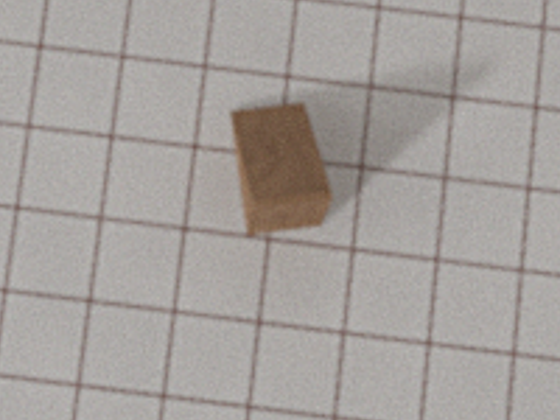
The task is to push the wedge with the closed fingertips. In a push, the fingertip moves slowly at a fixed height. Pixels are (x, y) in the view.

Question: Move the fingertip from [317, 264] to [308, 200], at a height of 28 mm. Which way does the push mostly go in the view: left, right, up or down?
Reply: up

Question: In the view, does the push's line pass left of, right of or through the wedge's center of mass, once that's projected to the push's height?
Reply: Right of it

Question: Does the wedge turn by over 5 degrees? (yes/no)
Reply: yes
